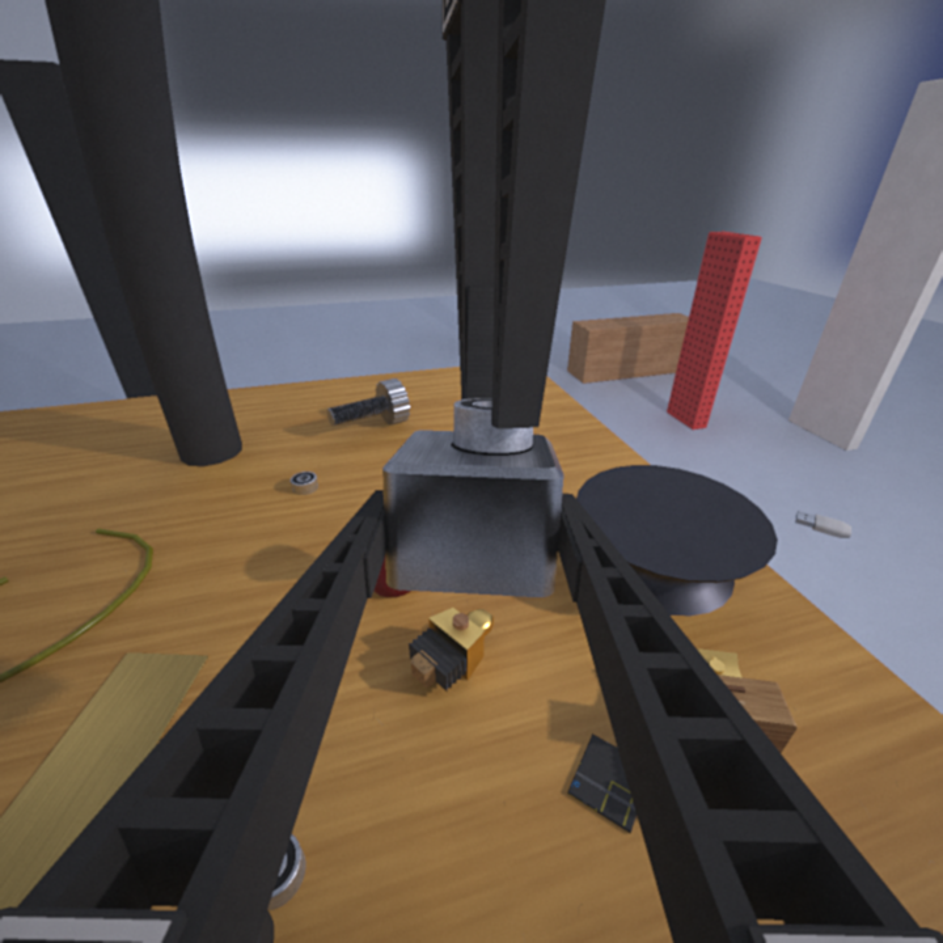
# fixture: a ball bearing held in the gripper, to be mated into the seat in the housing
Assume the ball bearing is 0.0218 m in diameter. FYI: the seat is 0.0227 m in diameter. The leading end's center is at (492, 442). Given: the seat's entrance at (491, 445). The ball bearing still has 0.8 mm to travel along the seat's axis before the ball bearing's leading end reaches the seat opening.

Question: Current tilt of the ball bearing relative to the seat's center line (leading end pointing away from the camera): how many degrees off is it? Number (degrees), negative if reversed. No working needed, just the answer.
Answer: 0
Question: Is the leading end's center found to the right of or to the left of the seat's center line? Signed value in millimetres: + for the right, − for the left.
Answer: 0.3
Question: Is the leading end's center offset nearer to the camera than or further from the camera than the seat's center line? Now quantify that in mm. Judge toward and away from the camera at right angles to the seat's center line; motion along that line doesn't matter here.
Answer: Further, 0.1 mm
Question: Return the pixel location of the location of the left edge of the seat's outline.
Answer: (450, 443)
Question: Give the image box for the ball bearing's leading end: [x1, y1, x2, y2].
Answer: [453, 433, 531, 452]
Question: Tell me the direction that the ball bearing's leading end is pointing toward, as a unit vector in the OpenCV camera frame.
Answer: [-0.03, 0.96, 0.29]
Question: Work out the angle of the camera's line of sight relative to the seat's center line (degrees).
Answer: 76°
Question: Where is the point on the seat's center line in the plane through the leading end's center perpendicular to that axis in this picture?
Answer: (491, 442)
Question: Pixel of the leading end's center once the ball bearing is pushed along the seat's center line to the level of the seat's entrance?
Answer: (492, 445)
